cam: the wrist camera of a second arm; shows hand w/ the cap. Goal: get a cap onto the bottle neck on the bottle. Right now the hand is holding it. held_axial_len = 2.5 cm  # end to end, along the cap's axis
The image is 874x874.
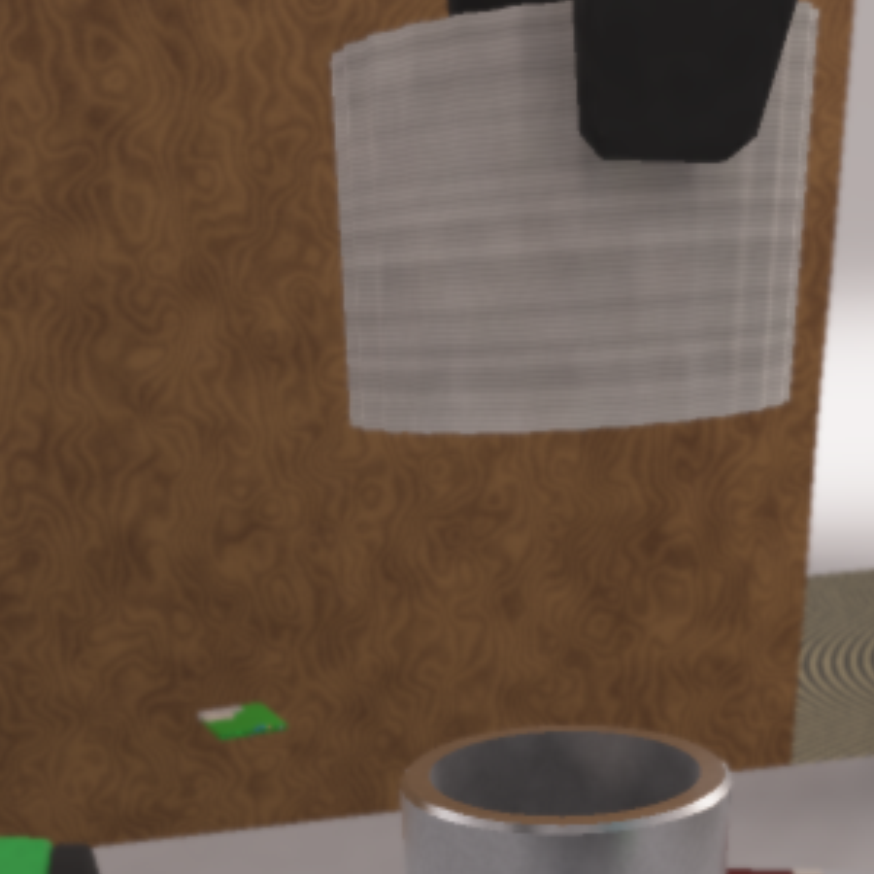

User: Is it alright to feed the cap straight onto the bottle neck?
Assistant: Yes. It's lined up and straight, so push it straight on.
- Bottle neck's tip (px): [563, 770]
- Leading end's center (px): [564, 408]
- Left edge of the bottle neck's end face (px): [407, 772]
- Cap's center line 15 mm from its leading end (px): [566, 199]
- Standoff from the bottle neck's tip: 31 mm
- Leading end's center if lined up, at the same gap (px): [566, 408]
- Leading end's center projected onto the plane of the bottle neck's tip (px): [561, 770]
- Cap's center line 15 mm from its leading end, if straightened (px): [565, 199]
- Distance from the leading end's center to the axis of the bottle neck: 0 mm
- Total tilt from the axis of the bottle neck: 0 degrees
